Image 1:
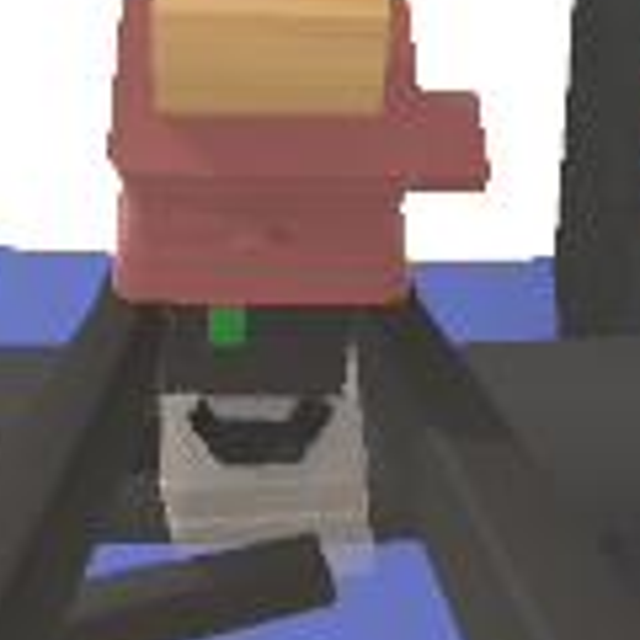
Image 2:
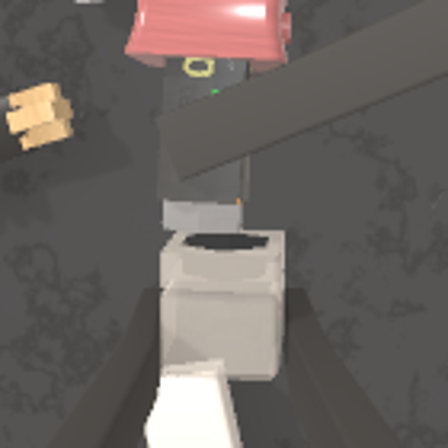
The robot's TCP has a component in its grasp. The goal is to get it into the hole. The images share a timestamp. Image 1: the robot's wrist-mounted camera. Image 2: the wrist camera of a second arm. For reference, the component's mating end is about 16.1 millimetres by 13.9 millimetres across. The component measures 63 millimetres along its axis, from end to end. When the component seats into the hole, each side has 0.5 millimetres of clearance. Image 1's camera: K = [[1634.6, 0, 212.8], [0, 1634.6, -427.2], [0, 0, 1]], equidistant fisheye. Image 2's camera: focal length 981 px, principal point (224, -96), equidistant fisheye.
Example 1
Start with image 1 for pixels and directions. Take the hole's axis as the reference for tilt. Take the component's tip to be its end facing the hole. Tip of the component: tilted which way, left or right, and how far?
6° to the left
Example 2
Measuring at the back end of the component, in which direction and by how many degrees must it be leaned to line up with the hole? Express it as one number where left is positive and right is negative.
+6°
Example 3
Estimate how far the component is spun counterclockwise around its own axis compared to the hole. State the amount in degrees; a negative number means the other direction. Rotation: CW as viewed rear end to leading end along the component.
0
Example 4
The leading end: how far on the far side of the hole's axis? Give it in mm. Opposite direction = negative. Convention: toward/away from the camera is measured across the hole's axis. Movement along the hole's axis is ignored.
4.3
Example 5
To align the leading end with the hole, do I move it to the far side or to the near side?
Near side
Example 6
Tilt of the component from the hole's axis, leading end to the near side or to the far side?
Far side
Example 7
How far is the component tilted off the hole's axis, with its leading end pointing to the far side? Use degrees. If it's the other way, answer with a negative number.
2
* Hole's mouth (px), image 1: (261, 414)
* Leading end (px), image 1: (252, 376)
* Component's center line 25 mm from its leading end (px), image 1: (258, 241)
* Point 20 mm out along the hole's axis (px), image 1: (246, 307)
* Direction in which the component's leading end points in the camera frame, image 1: [-0.01, 0.91, 0.42]
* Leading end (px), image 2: (202, 229)
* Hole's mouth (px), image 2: (226, 241)
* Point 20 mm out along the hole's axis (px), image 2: (227, 135)
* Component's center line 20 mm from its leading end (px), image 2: (208, 123)
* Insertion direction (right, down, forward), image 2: [-0.01, 0.99, -0.13]
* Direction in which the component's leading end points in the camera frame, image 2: [-0.05, 0.97, -0.24]
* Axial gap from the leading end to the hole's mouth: 2.2 mm
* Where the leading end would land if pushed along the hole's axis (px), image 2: (202, 241)
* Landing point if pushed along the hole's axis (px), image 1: (253, 387)
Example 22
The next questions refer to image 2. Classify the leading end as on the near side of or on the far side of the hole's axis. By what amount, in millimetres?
0.4 mm to the near side
